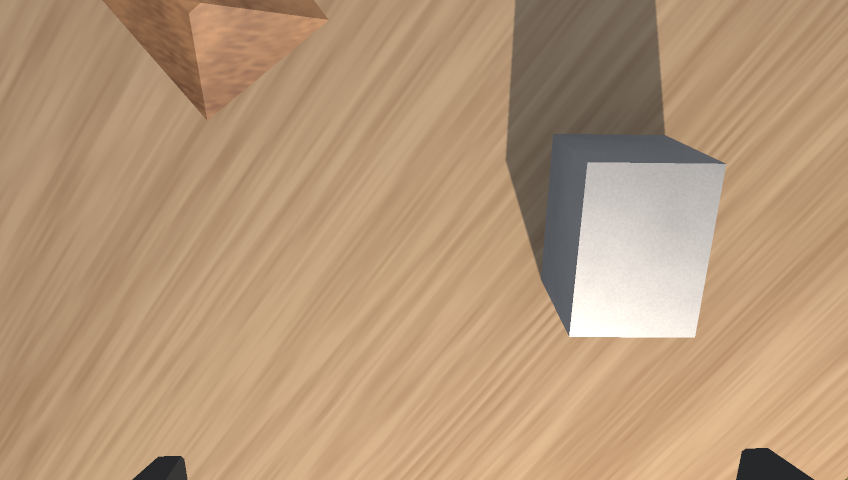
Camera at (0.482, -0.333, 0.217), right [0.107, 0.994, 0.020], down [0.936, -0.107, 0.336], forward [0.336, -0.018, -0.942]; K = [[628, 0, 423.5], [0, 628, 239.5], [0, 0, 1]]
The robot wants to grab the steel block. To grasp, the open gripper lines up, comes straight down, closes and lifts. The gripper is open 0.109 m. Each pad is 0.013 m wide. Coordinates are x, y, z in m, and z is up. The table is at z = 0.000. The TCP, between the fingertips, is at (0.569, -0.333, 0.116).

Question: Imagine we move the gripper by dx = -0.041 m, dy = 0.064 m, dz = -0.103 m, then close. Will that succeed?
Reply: Yes.

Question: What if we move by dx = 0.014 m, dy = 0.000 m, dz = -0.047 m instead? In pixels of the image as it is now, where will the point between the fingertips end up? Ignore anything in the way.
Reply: (456, 397)

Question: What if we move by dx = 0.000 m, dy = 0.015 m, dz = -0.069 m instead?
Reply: (495, 313)

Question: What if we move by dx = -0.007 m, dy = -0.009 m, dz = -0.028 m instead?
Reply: (412, 373)

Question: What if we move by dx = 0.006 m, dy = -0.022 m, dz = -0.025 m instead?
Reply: (366, 434)

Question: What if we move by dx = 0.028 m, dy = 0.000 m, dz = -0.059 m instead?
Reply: (456, 416)
